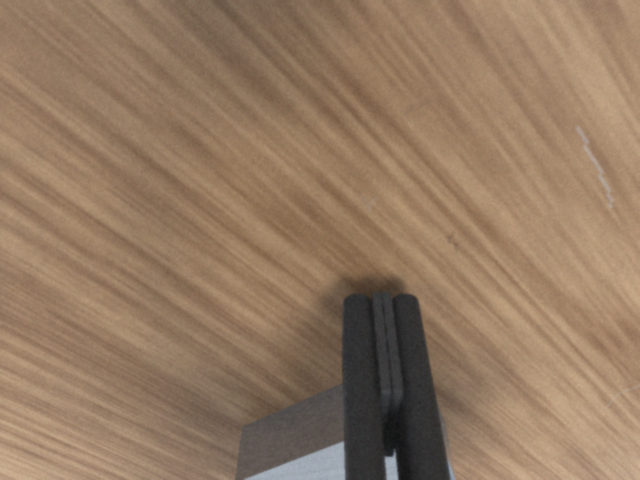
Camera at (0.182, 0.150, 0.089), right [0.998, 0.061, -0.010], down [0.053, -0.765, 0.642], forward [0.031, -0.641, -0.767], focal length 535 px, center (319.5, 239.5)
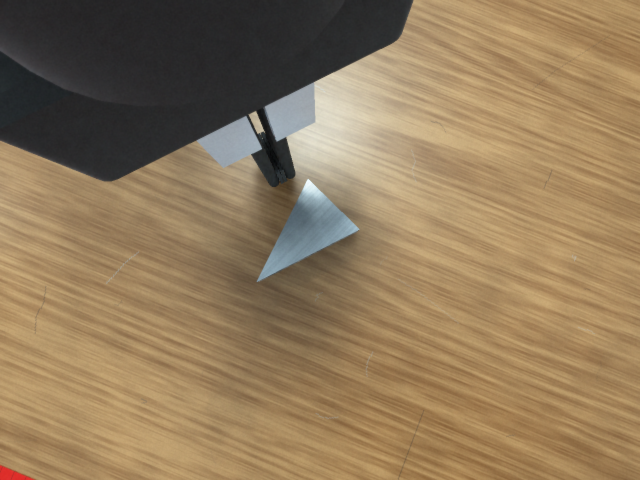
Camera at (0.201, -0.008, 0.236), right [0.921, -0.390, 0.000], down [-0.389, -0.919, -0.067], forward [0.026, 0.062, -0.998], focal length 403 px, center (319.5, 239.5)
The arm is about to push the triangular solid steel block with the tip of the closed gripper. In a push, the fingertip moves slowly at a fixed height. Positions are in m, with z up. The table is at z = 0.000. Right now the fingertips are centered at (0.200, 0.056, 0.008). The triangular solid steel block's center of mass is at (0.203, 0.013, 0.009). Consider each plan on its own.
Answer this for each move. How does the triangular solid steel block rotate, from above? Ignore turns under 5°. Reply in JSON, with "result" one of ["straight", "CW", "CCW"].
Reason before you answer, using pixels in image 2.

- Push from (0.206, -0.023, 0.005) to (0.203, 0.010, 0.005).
Center of mass: (308, 231)
Path: (337, 287) to (311, 236)
The line of the push goes through the center of mass.
That leaves almost no lever to turn it.
Answer: {"result": "straight"}

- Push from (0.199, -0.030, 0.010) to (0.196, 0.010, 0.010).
Center of mass: (308, 231)
Path: (331, 304) to (299, 241)
Looking along the push, its line passes 0.007 m left of the center of mass.
Pushing on the left turns it clockwise.
Answer: {"result": "CW"}

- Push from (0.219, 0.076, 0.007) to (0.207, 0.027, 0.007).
Center of mass: (308, 231)
Path: (291, 123) to (305, 206)
Looking along the push, its line passes 0.001 m left of the center of mass.
The fingertip meets that side 53° from head-on, so it slides along it, and the force ends up left of the center of mass.
That turns it clockwise.
Answer: {"result": "CW"}
